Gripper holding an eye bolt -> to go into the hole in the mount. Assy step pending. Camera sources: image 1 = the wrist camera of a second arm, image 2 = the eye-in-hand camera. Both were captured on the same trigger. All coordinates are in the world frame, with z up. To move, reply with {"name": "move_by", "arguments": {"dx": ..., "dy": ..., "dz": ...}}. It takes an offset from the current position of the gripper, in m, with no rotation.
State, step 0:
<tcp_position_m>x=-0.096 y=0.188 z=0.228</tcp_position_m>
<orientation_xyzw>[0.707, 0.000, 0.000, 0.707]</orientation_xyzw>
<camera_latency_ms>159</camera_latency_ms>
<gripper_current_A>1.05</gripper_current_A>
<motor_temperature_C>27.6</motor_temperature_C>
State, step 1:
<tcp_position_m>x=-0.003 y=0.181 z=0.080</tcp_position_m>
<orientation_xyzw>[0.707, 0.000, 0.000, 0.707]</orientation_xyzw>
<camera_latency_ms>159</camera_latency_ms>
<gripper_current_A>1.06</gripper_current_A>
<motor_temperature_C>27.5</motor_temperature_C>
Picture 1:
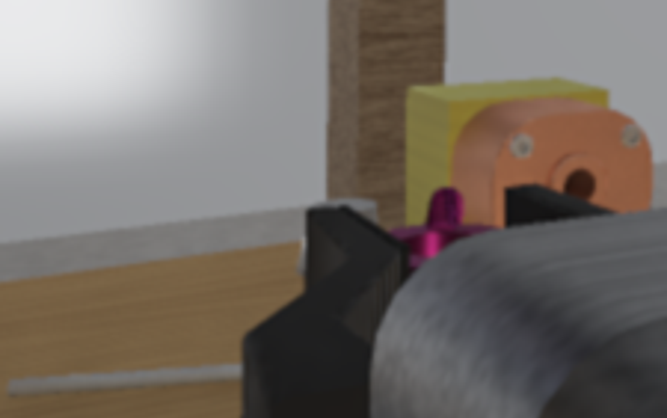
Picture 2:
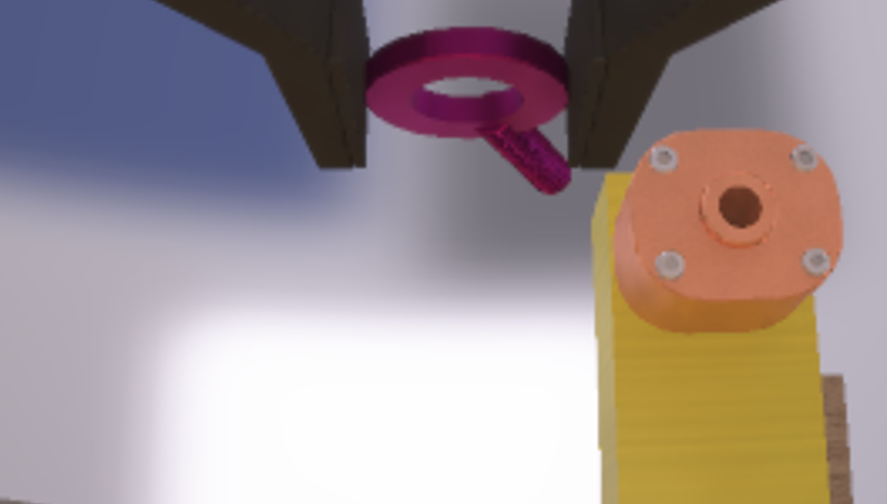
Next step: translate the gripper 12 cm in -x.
{"name": "move_by", "arguments": {"dx": -0.120, "dy": 0.000, "dz": 0.000}}
